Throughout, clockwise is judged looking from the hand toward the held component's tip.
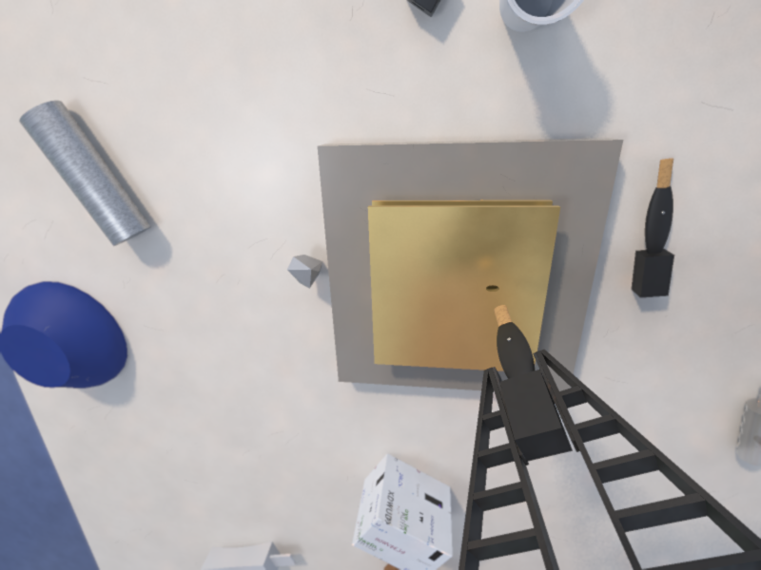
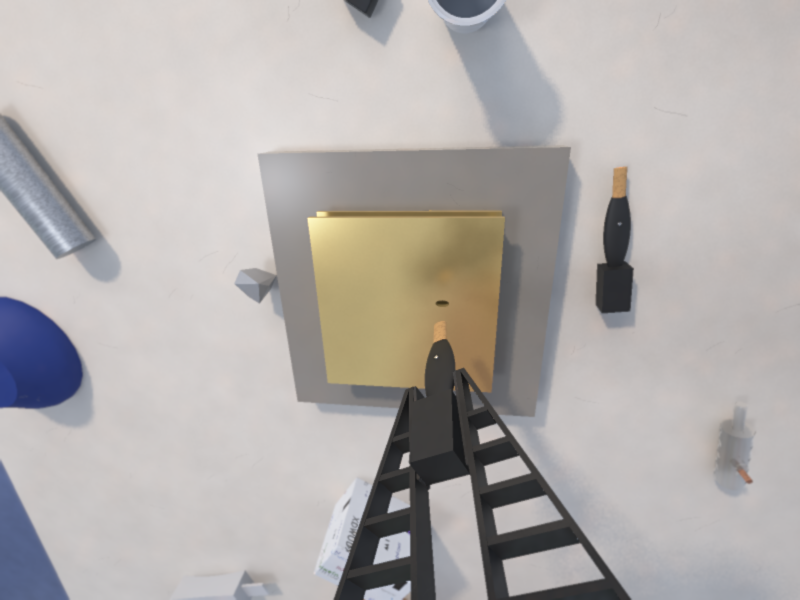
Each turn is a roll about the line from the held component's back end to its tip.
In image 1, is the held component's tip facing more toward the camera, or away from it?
Away
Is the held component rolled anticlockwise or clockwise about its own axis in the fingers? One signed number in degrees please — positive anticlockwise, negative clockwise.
0
